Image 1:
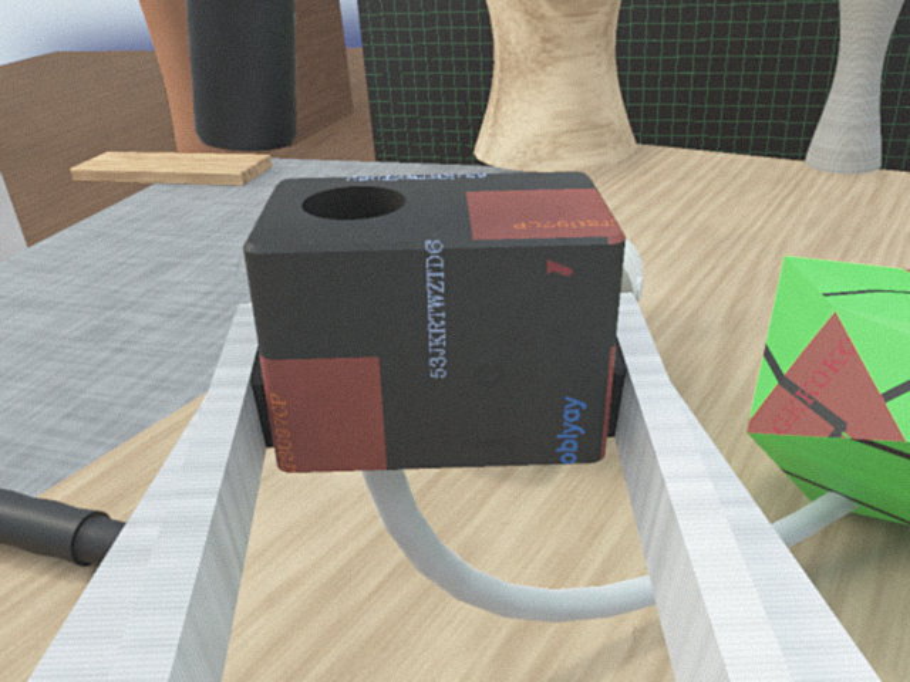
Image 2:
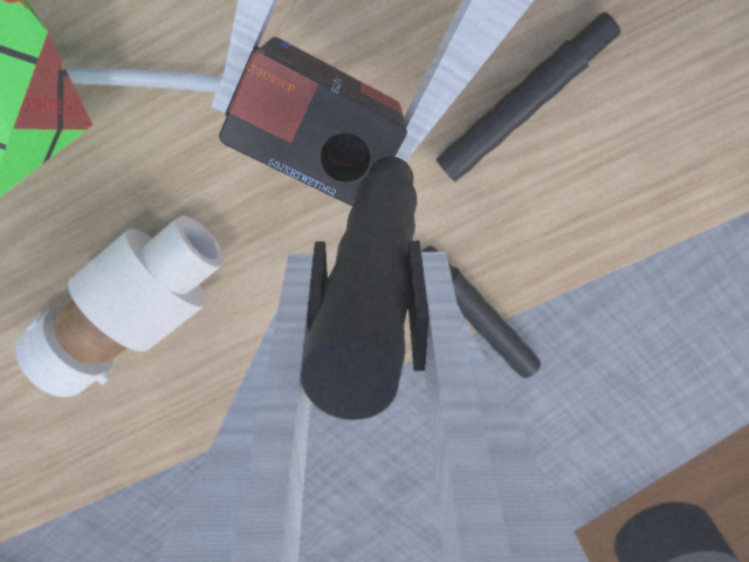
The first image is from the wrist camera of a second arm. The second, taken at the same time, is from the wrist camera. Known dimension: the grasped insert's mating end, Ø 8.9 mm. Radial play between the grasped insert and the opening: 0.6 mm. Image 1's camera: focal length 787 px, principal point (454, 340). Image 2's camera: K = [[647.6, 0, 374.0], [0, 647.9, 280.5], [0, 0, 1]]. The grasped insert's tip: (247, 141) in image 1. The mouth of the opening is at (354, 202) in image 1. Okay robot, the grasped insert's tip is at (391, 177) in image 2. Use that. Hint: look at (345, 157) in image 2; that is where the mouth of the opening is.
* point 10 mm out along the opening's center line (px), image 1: (345, 96)
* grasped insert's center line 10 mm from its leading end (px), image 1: (242, 21)
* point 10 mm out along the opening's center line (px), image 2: (344, 172)
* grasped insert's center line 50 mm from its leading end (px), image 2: (365, 299)
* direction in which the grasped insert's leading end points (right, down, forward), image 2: [0.09, -0.45, 0.89]
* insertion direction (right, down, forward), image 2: [-0.01, -0.45, 0.89]
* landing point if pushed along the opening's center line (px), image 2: (389, 167)
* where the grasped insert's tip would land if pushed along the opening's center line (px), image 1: (257, 213)
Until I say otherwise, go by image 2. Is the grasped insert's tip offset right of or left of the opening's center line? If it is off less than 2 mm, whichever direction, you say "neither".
right
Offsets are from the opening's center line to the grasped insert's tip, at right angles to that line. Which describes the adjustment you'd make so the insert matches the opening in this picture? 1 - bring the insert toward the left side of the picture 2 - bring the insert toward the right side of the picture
1
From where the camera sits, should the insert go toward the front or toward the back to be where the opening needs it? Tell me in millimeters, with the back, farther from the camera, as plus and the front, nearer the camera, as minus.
-2 mm
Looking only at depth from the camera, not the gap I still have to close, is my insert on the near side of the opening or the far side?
It's on the far side.
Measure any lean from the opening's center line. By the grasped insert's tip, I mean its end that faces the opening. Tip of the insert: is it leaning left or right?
Right.
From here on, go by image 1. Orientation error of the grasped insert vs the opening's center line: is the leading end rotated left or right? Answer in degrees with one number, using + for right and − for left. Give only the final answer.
-5
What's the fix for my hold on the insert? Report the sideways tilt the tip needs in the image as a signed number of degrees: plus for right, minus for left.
5°
